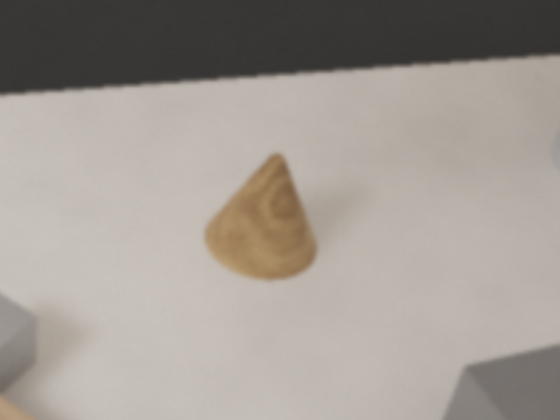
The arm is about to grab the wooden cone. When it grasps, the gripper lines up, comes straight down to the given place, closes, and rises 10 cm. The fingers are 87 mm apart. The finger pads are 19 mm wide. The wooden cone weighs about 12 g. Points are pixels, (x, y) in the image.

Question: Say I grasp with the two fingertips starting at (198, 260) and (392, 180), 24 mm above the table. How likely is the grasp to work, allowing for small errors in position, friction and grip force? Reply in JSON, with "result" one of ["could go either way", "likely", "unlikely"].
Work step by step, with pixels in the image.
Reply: Way in: clear.
The fingers overlap it by 6 mm from their tips.
They meet a corner or a slope.
That's too steep for friction to hold.
Answer: {"result": "unlikely"}
